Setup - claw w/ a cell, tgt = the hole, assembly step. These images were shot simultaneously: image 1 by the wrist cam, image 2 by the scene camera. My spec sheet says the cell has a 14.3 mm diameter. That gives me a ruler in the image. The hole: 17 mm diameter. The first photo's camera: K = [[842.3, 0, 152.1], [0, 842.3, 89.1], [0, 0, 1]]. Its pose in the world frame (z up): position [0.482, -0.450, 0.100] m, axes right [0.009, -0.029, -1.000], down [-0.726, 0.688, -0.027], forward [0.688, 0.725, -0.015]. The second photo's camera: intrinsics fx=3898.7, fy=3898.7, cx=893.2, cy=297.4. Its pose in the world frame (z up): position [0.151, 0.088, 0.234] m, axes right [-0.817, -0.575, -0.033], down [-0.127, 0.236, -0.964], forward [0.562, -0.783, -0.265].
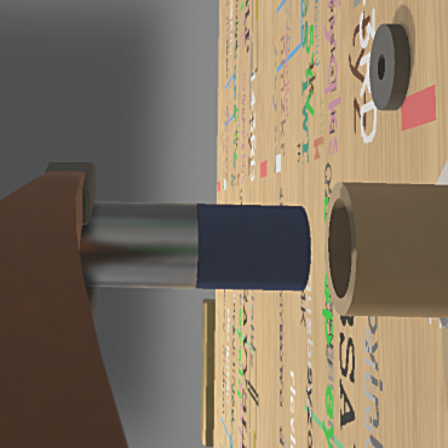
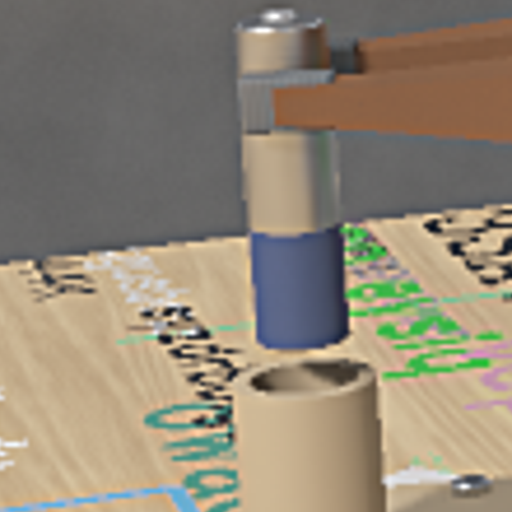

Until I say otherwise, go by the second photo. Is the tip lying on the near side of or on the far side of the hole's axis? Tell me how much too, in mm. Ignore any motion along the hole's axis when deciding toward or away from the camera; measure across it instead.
Near side, 0.1 mm

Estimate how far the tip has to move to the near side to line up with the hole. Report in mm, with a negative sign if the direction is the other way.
-0.1

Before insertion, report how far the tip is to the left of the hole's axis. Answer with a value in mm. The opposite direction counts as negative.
-0.4

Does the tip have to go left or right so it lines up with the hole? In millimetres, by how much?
Left, 0.4 mm

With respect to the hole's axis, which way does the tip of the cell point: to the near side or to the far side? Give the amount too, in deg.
0°
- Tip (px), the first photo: [303, 248]
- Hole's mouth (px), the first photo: [339, 247]
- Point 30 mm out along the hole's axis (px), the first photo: [164, 243]
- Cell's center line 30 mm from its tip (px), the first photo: [127, 244]
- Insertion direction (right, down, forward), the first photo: [1.00, 0.03, 0.02]
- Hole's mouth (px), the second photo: [304, 378]
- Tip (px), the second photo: [303, 339]
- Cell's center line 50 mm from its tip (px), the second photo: [279, 20]
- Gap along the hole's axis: 6.2 mm
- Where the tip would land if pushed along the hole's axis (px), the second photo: [306, 378]
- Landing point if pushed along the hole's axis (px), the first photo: [339, 248]
